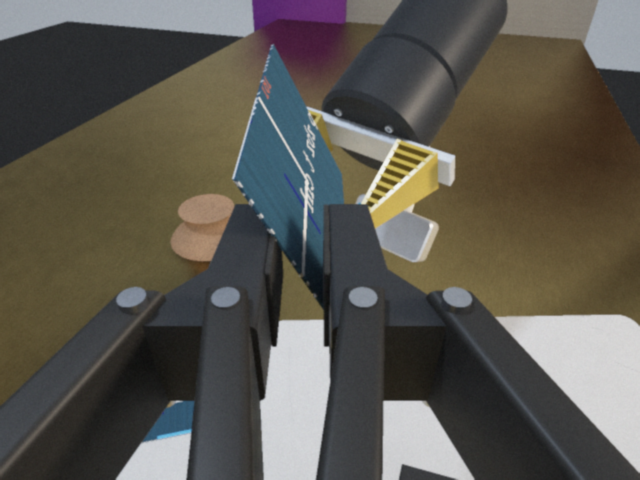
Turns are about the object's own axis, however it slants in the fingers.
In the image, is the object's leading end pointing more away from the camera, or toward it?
Away
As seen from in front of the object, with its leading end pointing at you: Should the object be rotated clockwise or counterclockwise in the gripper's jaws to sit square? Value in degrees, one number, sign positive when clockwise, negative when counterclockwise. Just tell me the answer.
-26
